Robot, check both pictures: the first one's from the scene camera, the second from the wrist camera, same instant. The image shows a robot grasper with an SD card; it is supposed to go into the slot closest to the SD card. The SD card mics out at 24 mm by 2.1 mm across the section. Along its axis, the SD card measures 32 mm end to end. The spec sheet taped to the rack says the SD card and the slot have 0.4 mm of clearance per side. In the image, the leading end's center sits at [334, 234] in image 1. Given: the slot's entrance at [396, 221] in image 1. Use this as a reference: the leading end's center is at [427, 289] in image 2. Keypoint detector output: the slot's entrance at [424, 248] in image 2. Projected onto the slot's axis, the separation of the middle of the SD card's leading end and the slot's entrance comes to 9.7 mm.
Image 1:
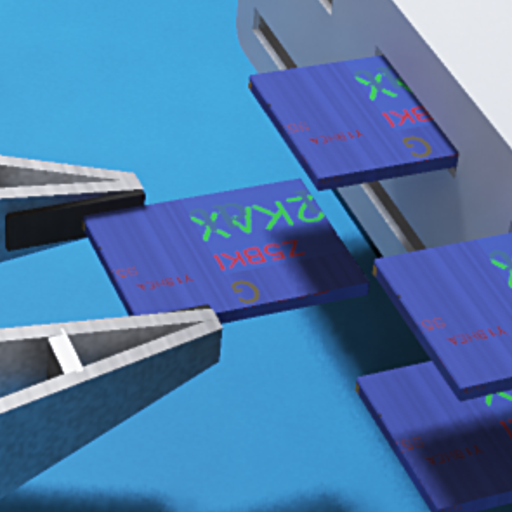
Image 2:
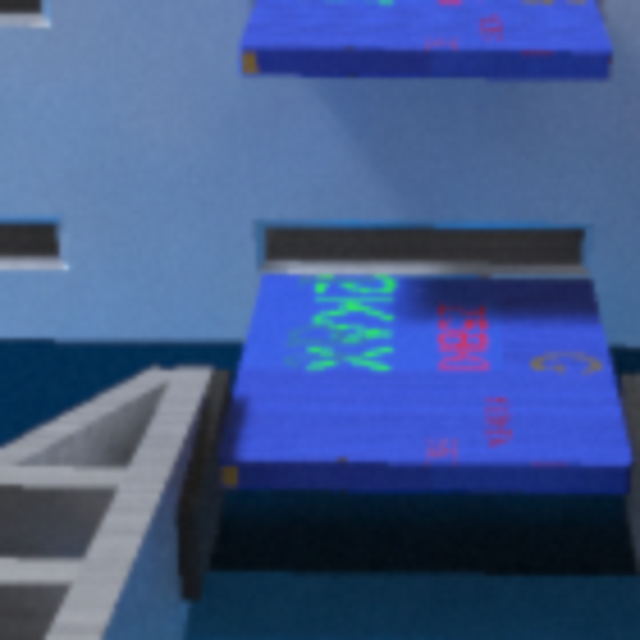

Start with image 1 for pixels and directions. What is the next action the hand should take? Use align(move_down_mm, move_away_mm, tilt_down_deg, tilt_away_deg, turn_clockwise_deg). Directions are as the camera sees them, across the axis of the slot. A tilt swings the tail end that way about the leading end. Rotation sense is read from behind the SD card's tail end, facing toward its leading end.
align(-0.1, 0.3, 0, 0, 0)
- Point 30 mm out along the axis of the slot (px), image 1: [194, 259]
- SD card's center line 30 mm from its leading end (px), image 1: [125, 273]
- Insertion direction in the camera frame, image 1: [0.89, -0.14, 0.43]
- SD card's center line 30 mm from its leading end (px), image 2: [425, 462]
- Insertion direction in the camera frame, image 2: [0.00, -0.42, 0.91]
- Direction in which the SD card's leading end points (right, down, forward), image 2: [0.00, -0.42, 0.91]
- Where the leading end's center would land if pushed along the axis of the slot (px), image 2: [427, 247]
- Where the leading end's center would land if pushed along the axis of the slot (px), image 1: [397, 222]
